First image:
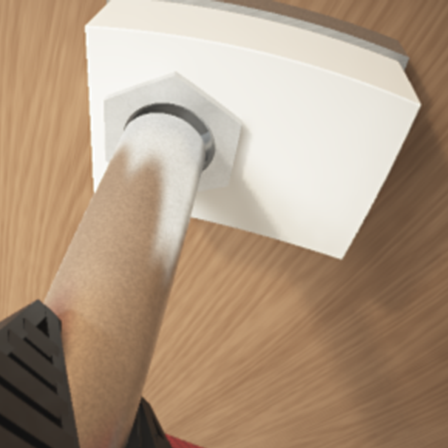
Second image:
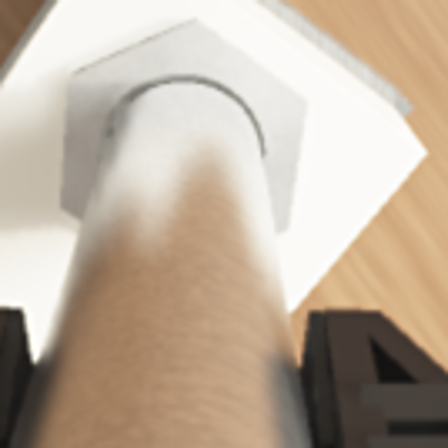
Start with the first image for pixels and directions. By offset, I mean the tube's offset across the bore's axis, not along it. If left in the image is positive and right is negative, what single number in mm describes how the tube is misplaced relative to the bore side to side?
+0.9 mm
